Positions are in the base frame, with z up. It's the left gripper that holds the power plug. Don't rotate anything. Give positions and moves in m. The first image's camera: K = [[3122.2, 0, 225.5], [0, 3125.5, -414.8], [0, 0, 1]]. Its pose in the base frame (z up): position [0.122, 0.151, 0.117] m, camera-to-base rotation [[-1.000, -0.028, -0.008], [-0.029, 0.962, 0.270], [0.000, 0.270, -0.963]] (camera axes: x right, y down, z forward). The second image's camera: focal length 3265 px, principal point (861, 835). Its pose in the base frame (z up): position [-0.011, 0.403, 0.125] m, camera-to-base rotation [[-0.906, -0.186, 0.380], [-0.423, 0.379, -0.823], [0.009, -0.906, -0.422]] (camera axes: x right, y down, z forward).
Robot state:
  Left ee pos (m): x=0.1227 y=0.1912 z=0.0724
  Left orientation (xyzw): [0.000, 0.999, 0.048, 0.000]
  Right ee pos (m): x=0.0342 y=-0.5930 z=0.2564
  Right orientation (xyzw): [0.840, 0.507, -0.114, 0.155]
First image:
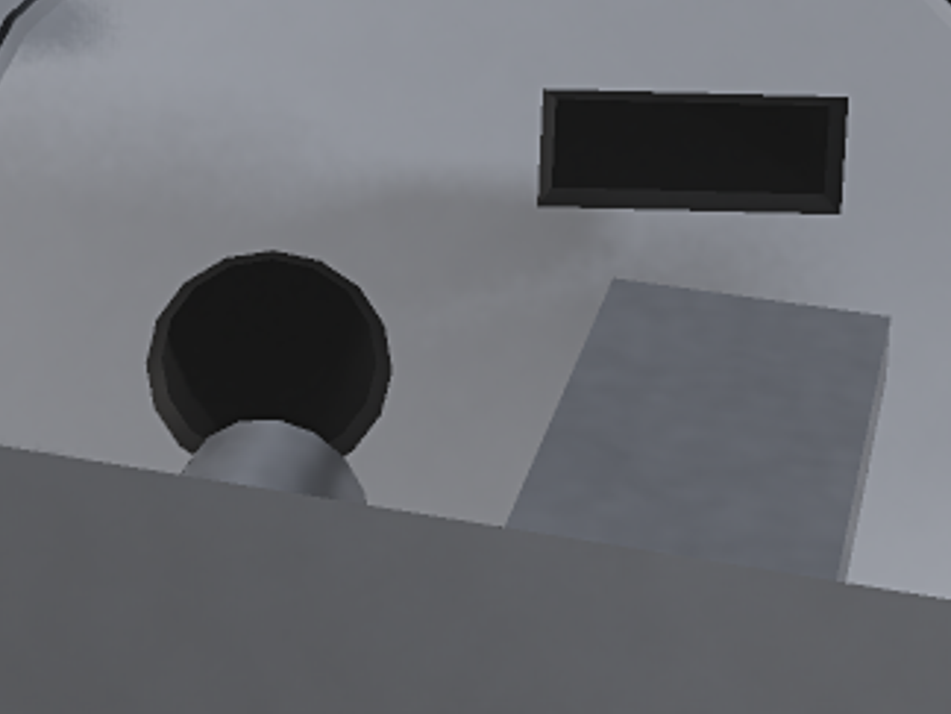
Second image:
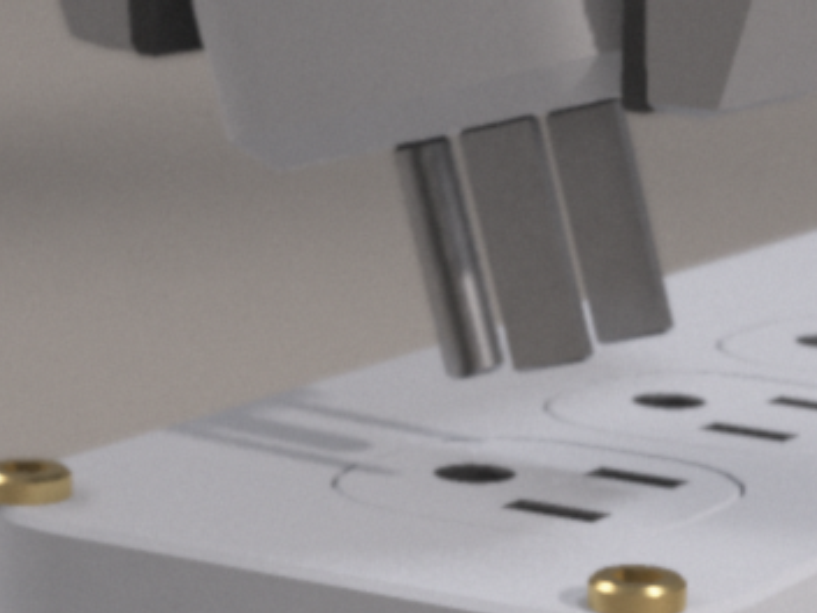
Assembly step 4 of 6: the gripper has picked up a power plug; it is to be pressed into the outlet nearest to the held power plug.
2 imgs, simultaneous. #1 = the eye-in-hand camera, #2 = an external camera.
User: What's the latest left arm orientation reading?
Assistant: [0.000, 0.999, 0.048, 0.000]

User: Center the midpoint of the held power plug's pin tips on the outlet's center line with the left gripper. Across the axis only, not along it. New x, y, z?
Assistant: x=0.1226 y=0.1912 z=0.0724
